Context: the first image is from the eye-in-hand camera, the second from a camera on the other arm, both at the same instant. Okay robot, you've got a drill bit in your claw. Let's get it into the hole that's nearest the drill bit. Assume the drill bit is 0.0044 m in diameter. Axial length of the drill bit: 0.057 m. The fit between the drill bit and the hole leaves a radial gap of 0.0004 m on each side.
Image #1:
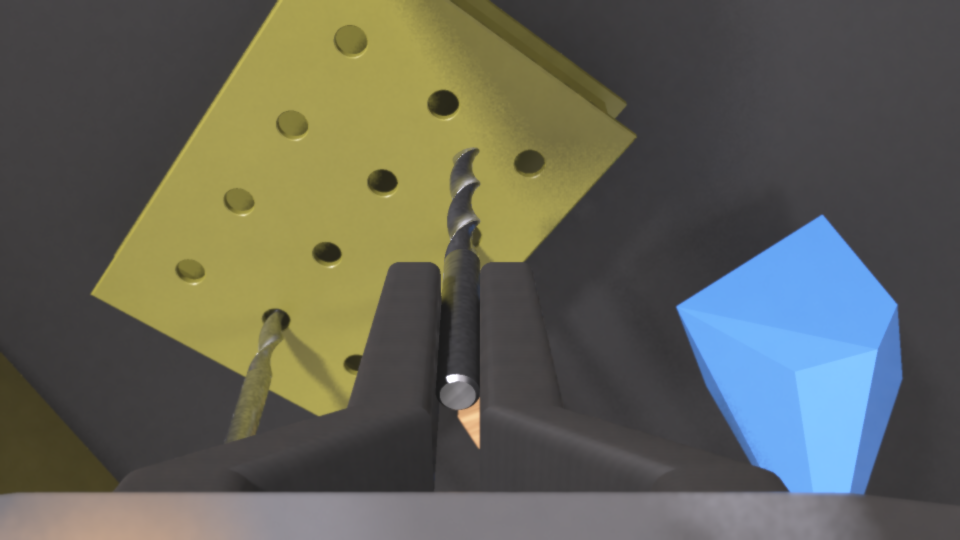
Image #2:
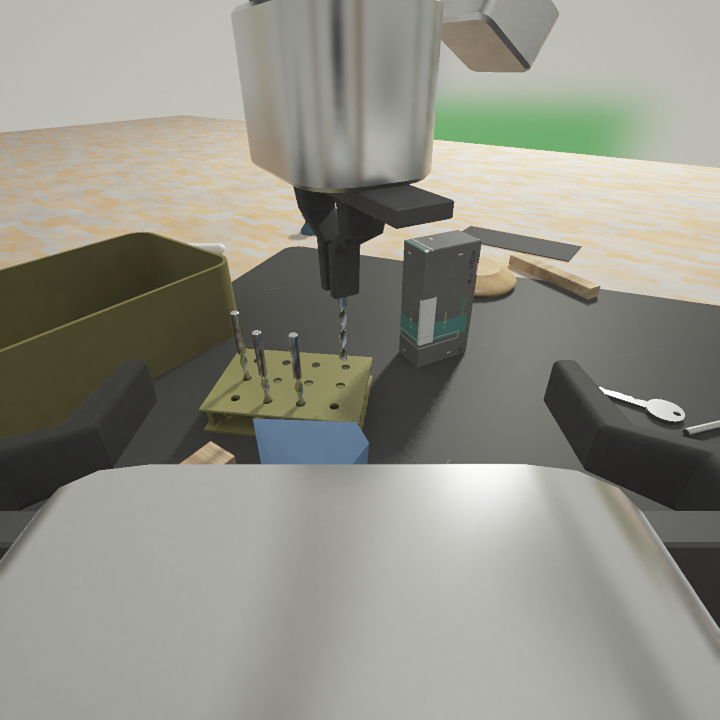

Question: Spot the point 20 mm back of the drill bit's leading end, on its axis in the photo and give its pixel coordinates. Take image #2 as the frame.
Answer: (342, 326)
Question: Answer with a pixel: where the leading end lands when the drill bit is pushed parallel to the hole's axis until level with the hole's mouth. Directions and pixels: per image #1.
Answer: (467, 103)
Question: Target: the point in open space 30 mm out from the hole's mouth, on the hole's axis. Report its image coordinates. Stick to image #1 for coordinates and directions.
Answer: (436, 190)
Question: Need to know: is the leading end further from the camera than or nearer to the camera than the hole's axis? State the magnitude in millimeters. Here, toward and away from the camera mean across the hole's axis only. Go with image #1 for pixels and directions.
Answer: 0.6 mm nearer
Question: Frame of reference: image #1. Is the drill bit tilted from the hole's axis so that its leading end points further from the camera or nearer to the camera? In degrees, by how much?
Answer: 1° further
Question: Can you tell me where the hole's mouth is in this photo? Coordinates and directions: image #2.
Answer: (340, 385)
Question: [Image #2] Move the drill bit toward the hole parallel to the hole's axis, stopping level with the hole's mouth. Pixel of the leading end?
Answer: (344, 389)
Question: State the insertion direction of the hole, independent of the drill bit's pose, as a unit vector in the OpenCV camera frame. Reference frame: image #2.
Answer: [0.01, 0.83, 0.56]
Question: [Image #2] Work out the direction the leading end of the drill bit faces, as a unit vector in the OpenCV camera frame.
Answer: [-0.01, 0.83, 0.55]
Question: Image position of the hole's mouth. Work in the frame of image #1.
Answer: (443, 105)
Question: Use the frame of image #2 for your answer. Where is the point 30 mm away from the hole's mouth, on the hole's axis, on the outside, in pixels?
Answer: (338, 339)
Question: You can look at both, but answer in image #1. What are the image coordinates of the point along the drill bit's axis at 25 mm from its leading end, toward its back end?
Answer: (463, 238)
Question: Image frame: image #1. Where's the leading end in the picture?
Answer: (465, 155)
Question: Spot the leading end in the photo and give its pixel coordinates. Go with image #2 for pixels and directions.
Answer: (342, 359)
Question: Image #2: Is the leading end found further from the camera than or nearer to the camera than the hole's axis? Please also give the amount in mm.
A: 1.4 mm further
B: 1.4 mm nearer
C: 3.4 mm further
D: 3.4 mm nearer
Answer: D
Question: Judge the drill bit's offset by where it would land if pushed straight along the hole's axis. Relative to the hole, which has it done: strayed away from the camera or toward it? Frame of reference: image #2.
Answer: toward
